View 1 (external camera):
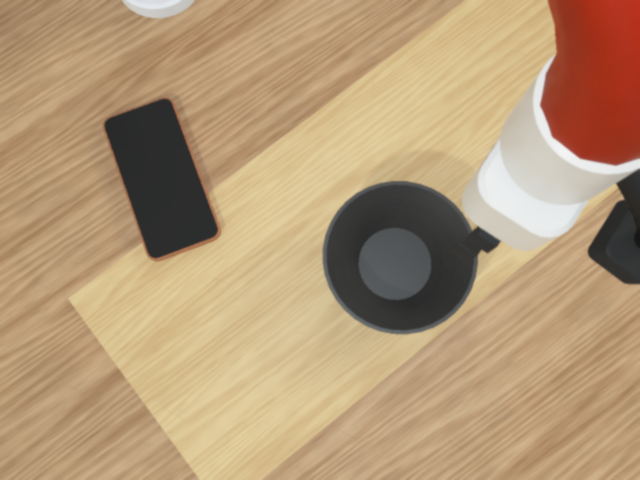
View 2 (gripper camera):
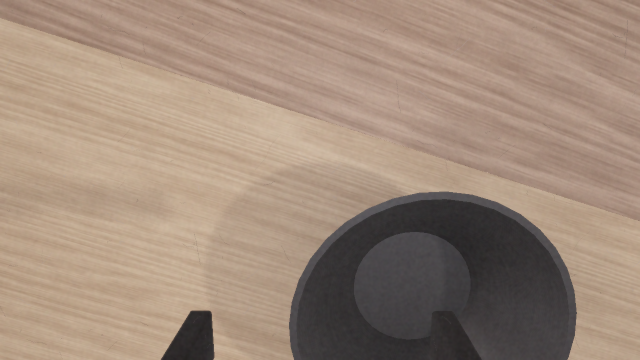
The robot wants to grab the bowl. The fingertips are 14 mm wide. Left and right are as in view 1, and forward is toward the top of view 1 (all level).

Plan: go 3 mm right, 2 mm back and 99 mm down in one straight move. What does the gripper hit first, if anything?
The bowl
